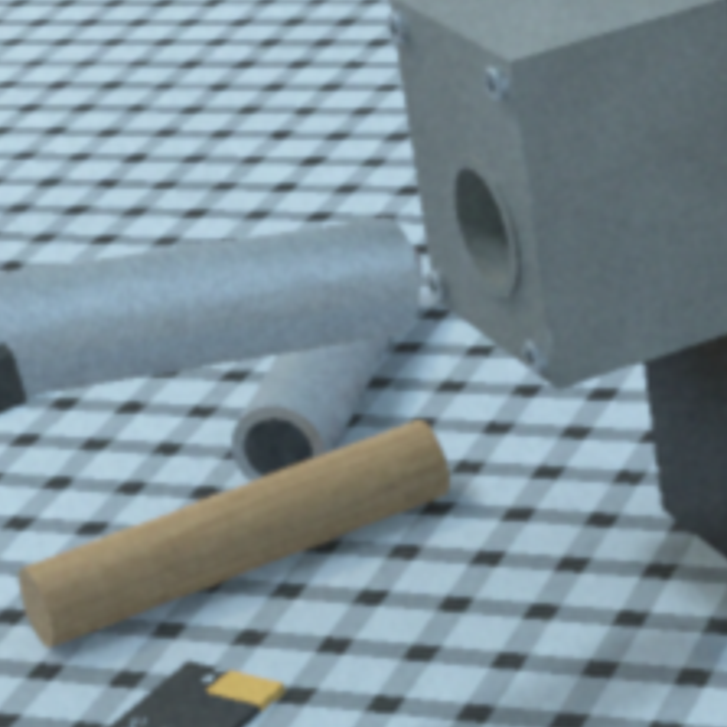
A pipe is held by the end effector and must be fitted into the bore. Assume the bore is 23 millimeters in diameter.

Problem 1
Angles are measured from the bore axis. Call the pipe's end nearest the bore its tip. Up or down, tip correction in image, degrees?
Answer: Up 7.8°
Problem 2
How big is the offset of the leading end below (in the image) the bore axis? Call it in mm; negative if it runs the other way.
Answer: 3.6
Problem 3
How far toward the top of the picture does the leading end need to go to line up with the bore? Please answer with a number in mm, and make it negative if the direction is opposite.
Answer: 3.6
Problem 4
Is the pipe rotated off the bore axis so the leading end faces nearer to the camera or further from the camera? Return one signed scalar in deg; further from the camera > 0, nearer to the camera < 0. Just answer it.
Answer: 9.2
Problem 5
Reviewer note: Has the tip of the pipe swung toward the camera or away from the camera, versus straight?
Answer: The tip has swung 9.2° away from the camera.
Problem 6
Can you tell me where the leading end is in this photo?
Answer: [390, 276]
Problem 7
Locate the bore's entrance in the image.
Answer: [481, 226]
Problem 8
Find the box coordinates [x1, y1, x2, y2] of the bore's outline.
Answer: [454, 168, 510, 285]
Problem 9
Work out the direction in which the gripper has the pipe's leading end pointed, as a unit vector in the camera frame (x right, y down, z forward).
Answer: [0.87, -0.10, 0.48]
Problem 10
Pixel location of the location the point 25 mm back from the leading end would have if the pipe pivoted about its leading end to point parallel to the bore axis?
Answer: [266, 315]
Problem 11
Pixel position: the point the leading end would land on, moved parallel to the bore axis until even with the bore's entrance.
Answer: [489, 244]
